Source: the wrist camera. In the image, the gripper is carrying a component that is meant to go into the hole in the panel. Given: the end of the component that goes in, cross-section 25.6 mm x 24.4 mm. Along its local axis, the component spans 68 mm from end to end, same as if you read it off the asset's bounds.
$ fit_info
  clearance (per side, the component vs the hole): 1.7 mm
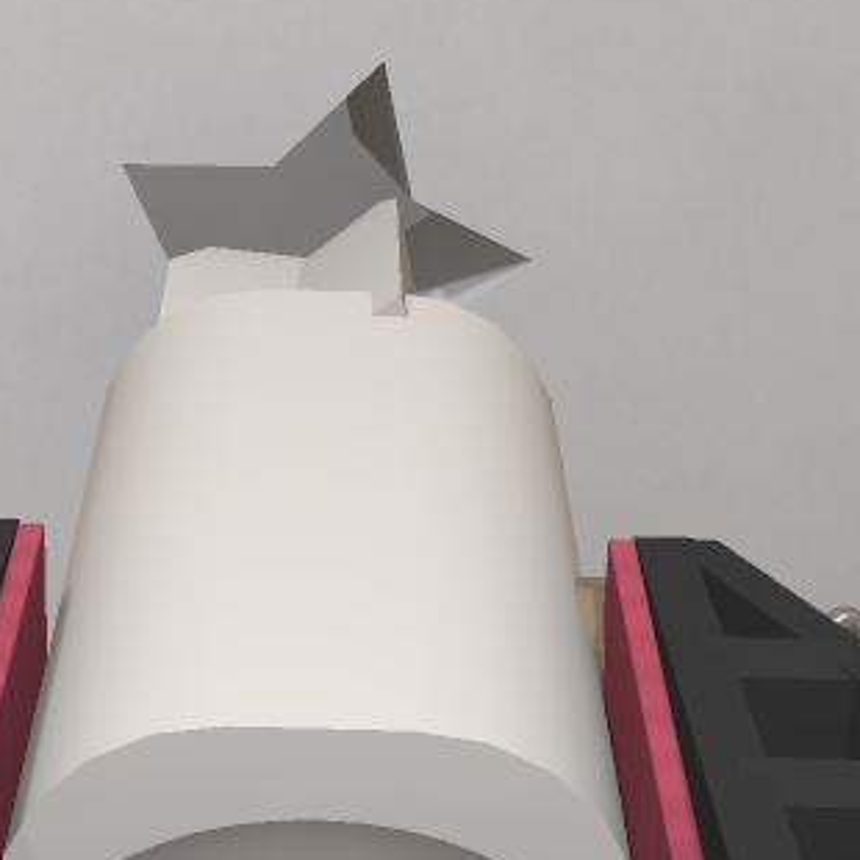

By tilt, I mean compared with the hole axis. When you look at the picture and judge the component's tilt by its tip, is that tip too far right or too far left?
The tip is too far right.
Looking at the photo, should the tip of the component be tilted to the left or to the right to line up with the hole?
To the left.
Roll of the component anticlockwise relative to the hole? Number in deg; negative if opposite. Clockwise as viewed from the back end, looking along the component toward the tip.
0.0
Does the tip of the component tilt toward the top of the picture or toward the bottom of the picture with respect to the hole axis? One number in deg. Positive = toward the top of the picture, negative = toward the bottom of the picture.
5.6
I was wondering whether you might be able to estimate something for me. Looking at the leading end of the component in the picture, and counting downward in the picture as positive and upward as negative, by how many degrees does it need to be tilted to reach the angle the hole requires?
+5.6°
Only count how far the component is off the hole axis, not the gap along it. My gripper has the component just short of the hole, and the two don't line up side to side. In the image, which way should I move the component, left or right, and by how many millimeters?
Left, 1 mm
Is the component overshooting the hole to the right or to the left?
right
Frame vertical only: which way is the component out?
Toward the bottom
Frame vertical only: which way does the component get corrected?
Toward the top
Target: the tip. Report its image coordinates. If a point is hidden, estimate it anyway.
[331, 329]
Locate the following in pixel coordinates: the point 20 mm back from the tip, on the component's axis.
[326, 492]
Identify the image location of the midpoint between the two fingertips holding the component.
[323, 654]
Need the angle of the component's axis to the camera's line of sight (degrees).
29.1
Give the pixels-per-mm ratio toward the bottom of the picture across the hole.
13.2
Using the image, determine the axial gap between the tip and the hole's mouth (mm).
3
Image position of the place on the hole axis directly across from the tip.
[322, 297]
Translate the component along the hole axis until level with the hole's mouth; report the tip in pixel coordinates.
[319, 312]
